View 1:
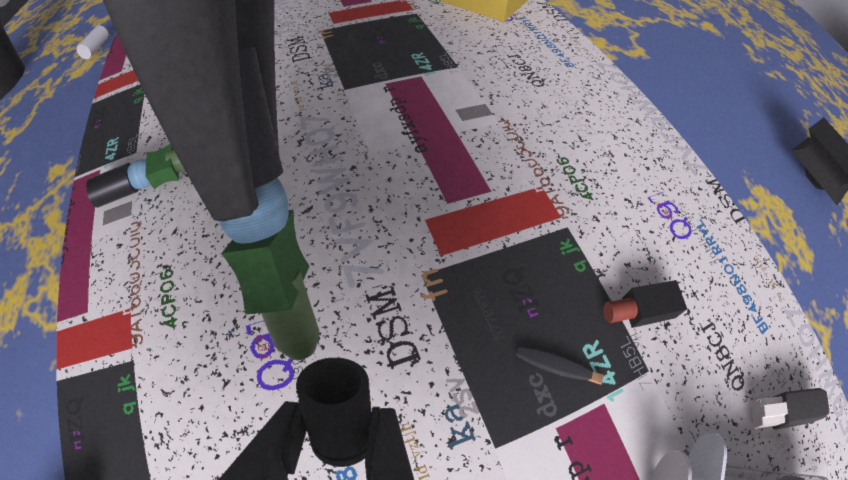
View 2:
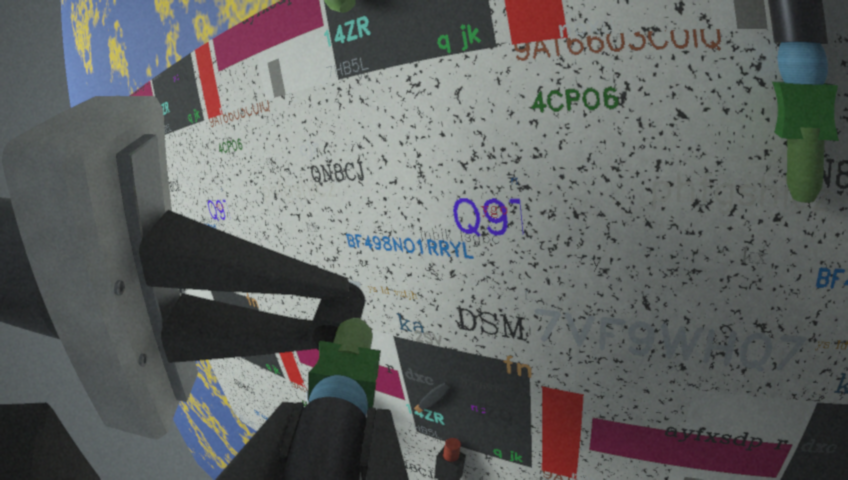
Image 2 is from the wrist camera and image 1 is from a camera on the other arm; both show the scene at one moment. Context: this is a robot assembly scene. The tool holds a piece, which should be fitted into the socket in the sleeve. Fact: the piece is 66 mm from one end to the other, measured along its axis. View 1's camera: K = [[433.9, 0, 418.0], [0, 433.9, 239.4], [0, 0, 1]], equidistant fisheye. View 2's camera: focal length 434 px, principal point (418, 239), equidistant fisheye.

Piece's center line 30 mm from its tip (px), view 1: (261, 236)
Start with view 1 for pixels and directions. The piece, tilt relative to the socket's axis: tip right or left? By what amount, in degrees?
Right, 9°
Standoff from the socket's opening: 0.0012 m
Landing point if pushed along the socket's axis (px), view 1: (302, 353)
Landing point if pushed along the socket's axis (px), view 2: (357, 324)
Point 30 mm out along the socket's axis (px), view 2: (308, 409)
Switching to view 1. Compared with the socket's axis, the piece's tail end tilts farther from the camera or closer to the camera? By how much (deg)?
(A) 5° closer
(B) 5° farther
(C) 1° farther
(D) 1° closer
B
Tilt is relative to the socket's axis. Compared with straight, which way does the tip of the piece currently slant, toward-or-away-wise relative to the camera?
Toward the camera
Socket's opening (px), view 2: (330, 339)
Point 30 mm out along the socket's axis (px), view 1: (316, 266)
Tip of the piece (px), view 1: (301, 350)
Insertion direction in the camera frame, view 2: [0.07, -0.51, 0.86]
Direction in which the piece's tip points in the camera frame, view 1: [0.15, 0.89, 0.44]
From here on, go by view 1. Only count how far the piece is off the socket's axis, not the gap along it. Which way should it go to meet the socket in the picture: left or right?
Right
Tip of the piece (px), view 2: (356, 327)
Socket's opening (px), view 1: (332, 382)
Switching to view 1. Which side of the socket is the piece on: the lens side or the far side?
the far side
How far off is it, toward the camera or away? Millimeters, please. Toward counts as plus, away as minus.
-10.8 mm
